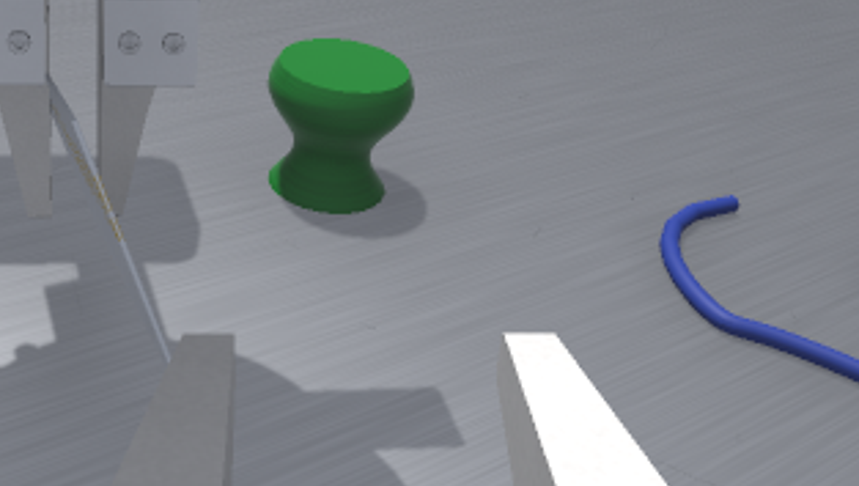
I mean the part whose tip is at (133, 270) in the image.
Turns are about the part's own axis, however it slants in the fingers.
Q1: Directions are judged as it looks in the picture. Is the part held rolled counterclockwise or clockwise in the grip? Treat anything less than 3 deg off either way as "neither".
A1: Counterclockwise

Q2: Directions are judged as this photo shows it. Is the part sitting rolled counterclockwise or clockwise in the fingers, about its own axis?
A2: Counterclockwise

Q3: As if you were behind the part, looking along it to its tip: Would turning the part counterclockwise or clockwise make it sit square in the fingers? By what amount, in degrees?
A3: 20 deg counterclockwise

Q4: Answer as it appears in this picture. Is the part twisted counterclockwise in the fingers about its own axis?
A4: Yes
